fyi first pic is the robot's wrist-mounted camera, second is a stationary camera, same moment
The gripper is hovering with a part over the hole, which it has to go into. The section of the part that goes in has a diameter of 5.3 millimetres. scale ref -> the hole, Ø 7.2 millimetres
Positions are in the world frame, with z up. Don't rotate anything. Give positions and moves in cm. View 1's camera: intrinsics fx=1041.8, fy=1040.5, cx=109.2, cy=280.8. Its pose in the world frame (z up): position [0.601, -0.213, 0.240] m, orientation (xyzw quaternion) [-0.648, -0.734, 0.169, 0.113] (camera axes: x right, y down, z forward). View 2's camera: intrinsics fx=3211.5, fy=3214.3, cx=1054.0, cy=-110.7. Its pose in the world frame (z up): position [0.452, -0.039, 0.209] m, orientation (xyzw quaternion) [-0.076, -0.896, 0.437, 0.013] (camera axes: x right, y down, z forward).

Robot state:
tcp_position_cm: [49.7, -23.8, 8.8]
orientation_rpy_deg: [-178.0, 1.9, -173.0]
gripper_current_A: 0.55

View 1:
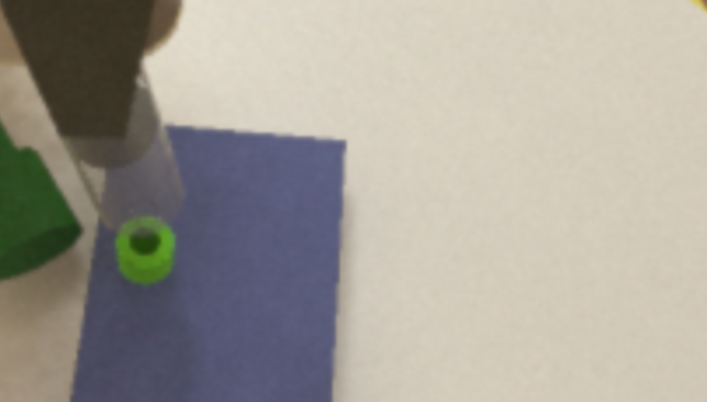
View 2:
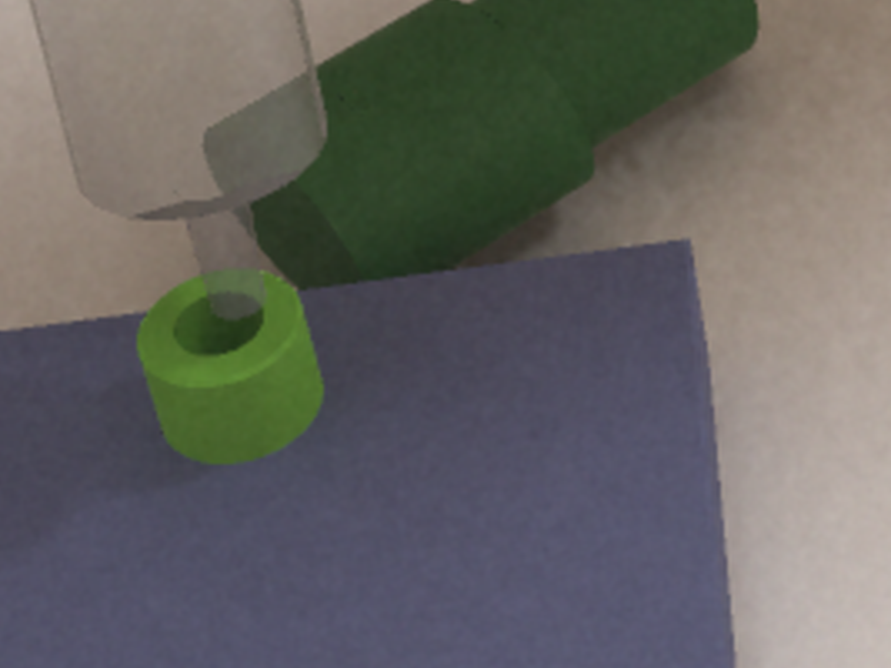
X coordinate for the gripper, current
49.7 cm
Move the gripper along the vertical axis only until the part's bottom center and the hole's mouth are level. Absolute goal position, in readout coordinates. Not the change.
[49.7, -23.8, 8.5]
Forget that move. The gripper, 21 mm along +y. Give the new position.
[49.7, -21.7, 8.8]
